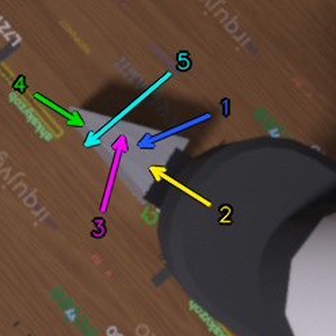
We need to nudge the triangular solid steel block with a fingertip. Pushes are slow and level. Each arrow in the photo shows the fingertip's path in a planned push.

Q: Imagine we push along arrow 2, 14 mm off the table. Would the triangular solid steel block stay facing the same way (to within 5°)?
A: Yes
